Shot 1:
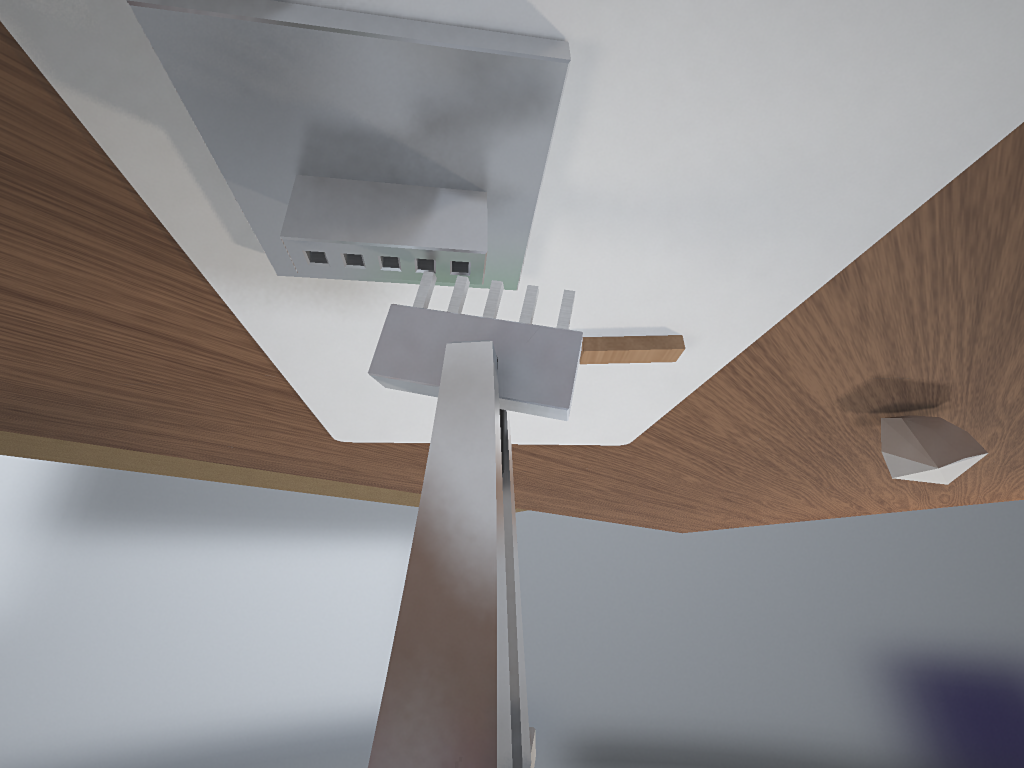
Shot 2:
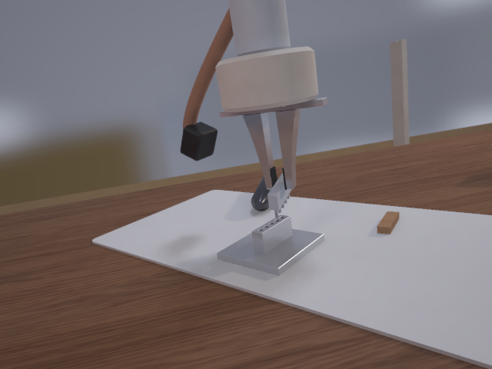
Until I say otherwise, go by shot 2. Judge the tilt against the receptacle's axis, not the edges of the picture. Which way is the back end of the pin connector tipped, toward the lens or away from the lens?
Toward the lens

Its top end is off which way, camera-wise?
Toward the camera.

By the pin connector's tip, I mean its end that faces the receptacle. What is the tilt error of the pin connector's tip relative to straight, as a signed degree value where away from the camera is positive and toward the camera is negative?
+16°

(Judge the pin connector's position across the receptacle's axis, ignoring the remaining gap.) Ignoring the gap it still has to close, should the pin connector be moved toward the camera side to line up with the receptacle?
Yes

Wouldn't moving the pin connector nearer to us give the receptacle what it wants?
Yes

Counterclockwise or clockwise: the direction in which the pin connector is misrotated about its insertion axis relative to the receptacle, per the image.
counterclockwise

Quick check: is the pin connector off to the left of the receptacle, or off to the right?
It's off to the right.

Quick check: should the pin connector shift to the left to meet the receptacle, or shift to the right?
It should shift to the left.
